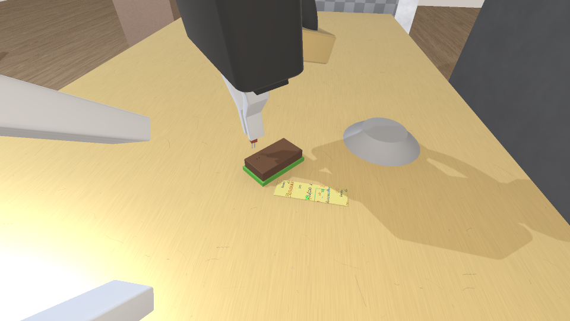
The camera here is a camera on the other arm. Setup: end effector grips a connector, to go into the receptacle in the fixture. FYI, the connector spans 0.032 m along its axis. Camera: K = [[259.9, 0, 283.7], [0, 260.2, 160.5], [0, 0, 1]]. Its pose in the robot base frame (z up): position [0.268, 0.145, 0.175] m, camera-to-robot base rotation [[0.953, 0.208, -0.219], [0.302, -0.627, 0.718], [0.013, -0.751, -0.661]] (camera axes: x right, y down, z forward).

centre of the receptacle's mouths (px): x=258, y=158
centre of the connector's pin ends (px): x=253, y=147
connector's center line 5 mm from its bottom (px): x=253, y=143
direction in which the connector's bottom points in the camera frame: [-0.11, 0.71, 0.70]
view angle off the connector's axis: 48 deg
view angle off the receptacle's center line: 49 deg
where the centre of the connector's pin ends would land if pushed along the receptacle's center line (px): x=253, y=153

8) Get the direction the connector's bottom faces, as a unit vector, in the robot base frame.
[-0.11, 0.03, -0.99]

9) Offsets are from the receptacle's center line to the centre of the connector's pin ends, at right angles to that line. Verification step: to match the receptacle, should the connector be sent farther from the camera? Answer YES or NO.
NO

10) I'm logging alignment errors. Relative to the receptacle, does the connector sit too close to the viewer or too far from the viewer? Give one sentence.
It sits too far from the viewer.

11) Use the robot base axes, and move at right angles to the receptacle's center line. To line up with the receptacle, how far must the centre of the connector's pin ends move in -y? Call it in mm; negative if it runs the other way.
+5.3

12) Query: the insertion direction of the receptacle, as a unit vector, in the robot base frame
[0.00, 0.00, -1.00]

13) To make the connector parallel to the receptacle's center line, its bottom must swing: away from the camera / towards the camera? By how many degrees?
Unclear from this view: somewhere between 34 deg towards and 2 deg away. I'd look again from closer, or from another side.

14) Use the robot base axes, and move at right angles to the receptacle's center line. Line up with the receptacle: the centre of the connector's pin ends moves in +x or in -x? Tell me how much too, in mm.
6.7 mm +x
